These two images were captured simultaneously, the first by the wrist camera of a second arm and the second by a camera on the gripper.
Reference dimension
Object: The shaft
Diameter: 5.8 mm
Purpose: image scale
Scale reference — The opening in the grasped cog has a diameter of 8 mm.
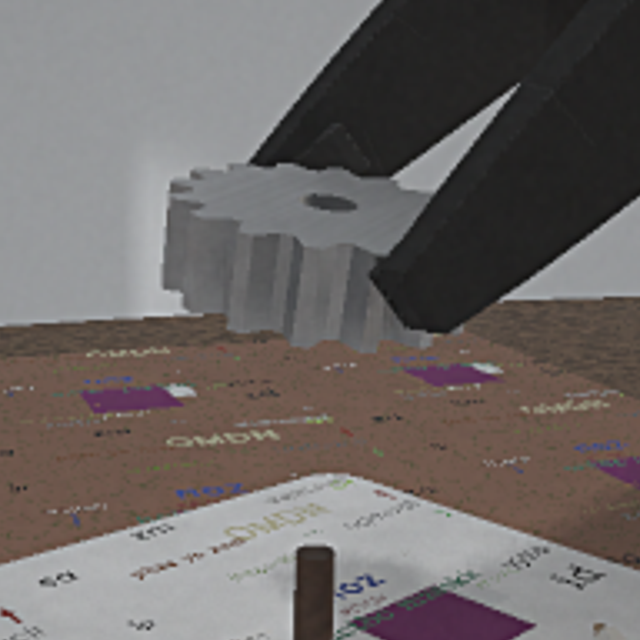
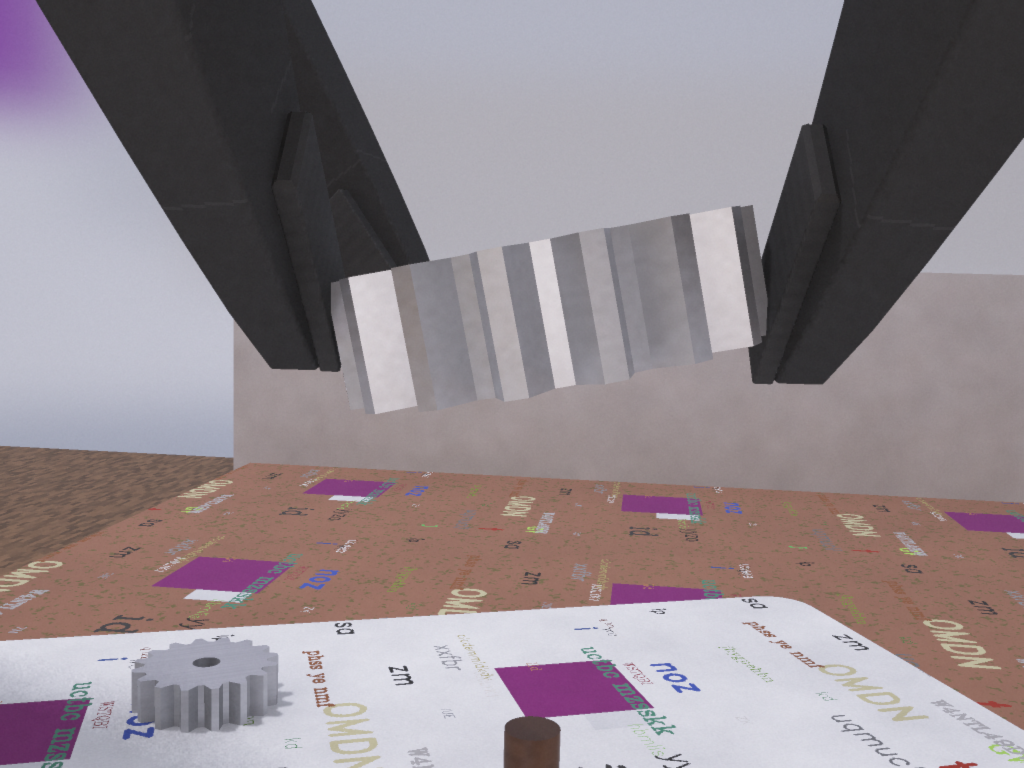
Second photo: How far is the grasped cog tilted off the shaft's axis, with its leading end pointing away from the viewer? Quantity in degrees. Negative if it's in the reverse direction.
+1
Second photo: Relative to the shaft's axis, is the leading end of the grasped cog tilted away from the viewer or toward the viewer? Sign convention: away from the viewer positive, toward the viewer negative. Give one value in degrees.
+1
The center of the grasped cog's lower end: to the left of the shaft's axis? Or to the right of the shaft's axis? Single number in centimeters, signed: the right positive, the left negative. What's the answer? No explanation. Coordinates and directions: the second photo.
+0.15
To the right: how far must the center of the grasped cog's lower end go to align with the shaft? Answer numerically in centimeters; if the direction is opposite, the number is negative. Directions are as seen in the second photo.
-0.15
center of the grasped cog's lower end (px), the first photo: (315, 289)
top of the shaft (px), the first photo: (315, 552)
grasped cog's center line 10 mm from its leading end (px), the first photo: (326, 218)
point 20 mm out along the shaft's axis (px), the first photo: (319, 417)
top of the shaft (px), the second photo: (532, 728)
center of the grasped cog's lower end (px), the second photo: (558, 367)
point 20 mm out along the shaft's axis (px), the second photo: (538, 538)
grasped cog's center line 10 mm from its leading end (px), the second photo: (540, 268)
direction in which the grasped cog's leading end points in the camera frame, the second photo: [0.18, 0.98, 0.10]
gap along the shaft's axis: 3.75 cm
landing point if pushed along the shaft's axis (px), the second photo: (547, 727)
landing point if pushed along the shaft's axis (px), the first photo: (308, 548)
